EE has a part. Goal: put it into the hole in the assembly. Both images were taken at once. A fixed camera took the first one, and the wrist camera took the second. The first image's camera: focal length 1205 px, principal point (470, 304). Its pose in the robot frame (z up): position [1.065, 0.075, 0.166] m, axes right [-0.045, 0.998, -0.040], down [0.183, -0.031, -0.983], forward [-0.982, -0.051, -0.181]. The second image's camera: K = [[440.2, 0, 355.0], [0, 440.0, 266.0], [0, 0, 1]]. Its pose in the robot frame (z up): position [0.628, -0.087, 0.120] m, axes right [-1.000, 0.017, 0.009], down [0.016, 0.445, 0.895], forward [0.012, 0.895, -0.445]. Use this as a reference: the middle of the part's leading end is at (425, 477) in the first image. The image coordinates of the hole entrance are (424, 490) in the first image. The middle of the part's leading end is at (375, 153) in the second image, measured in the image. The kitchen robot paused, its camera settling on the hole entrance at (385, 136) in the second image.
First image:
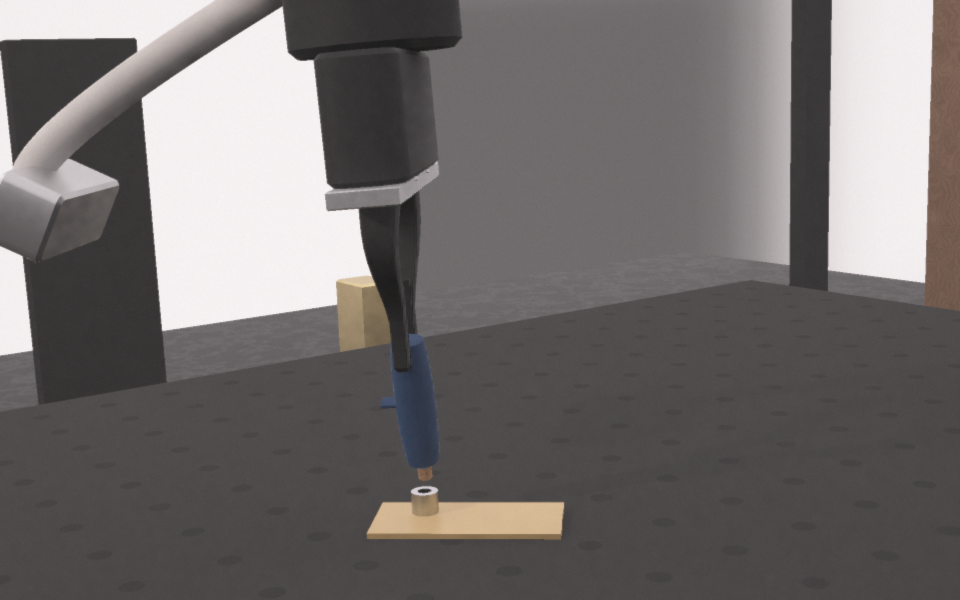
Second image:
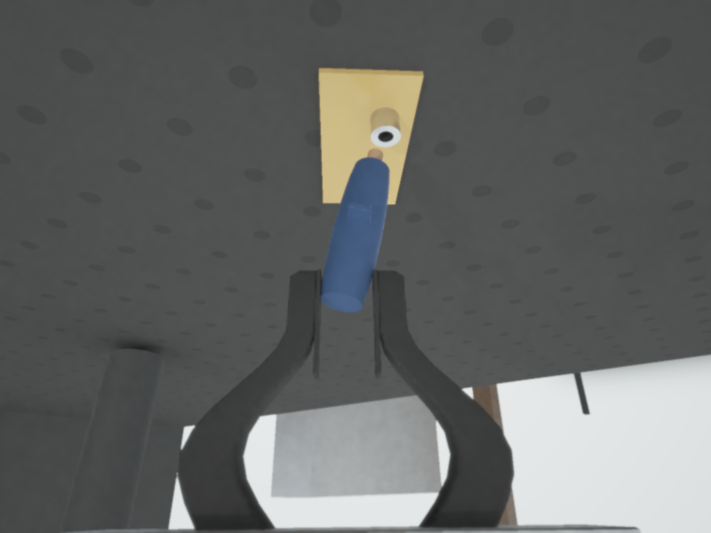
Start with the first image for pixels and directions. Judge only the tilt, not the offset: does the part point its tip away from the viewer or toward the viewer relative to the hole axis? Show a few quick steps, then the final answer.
If it were straight, the part would be seen about 72° from end-on
It's seen about 61° from end-on
Its back end leans 72 - 61 = 11° toward the viewer, so its tip points away from the viewer
Answer: away
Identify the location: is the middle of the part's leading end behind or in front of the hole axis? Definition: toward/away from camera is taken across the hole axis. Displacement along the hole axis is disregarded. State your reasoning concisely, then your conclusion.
The first image: tip at (425, 477), hole at (424, 490)
The second image: tip at (375, 153), hole at (385, 136)
Let g be the gap along the axis, d the offset away from the first image's camera, and s the offset to the right in the first image
s ≈ 0.7 mm
In the first image it looks 5.1 mm out along the axis: 0.94 g + 0.33 d = 5.1
In the second image it looks -3.7 mm across the axis (right is positive): 1.0 d + 0.02 s = -3.7
Solving: g = 6.7 mm, d = -3.7 mm
Answer: in front
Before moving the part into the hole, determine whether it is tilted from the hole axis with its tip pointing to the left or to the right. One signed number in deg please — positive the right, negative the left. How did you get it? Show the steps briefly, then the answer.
Tip at (425, 477)
30 mm back along its center line: (416, 408)
If it were straight, that would be at (421, 402)
The difference has a component of 6.1 px to the left
At about 2.64 px/mm, that's 6.1 / 2.64 = 2.3 mm
Its back end leans asin(2.3 / 30) = 4° that way, so its tip points to the right
Answer: 4
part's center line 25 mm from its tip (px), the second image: (362, 210)
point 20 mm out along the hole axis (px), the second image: (388, 182)
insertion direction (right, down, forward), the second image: [-0.01, -0.90, 0.45]
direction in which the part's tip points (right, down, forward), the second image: [0.19, -0.85, 0.48]
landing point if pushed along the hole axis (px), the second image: (375, 139)
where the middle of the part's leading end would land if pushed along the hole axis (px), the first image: (426, 493)
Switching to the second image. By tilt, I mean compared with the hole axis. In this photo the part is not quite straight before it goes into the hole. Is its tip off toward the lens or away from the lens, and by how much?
Away from the lens, 4°
